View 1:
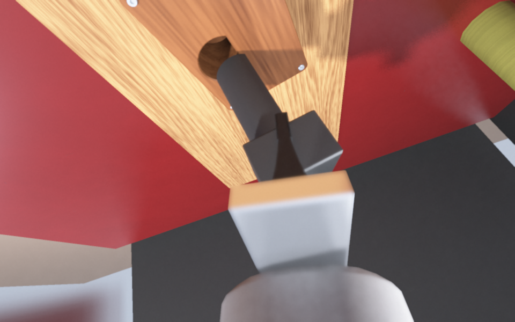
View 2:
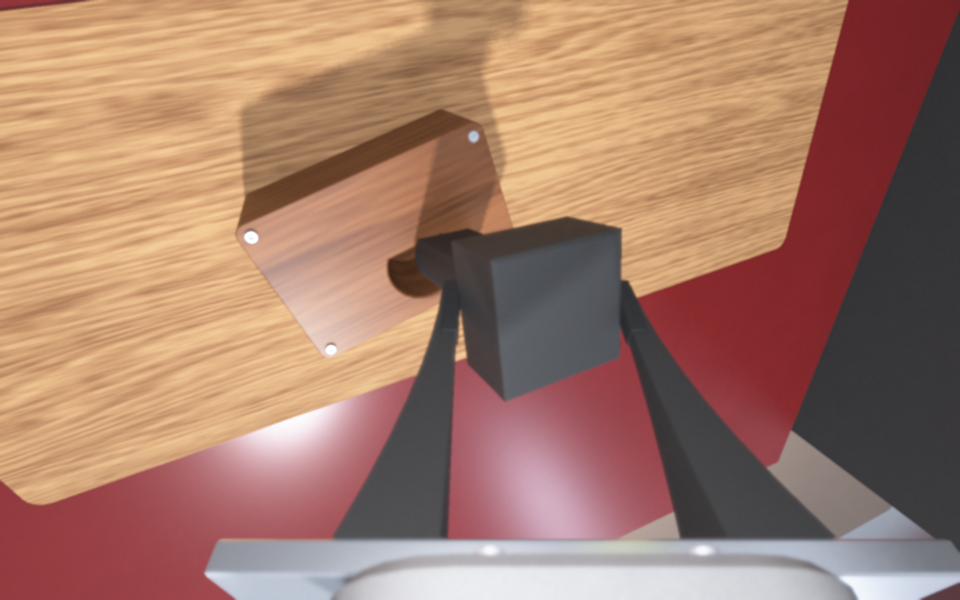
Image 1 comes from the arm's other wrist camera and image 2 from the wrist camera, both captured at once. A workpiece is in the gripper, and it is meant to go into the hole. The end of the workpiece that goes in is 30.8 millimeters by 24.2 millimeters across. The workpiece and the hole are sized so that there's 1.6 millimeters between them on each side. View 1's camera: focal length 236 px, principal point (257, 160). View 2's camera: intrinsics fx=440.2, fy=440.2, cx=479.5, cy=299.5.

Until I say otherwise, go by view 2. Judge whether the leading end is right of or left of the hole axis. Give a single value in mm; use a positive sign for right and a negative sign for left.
10.4
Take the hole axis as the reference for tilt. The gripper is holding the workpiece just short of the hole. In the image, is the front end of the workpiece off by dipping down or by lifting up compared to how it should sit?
down
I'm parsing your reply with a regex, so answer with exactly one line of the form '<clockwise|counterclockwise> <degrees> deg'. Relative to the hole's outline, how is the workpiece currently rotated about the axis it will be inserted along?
clockwise 17 deg
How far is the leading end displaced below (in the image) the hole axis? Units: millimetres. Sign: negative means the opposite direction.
-6.4
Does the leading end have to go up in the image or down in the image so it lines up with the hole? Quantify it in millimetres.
Down, 6.4 mm
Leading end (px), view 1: (236, 72)
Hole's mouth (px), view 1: (224, 60)
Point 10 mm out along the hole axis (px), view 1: (227, 70)
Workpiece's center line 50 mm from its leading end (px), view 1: (268, 125)
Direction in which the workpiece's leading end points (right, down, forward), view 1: [-0.44, -0.82, 0.38]
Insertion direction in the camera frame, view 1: [-0.27, -0.84, 0.47]
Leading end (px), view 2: (446, 251)
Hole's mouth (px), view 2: (424, 265)
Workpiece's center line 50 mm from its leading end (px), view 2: (496, 278)
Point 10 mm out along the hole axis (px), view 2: (429, 273)
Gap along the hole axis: 2.8 mm
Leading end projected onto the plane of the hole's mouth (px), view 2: (444, 249)
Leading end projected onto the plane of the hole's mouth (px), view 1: (236, 70)
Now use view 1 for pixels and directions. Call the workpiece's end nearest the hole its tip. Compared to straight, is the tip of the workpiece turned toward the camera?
Yes
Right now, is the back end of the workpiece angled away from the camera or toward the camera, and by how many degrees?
Away from the camera, 6 degrees
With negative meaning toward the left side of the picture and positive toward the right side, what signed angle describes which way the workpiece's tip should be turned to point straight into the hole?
+9°
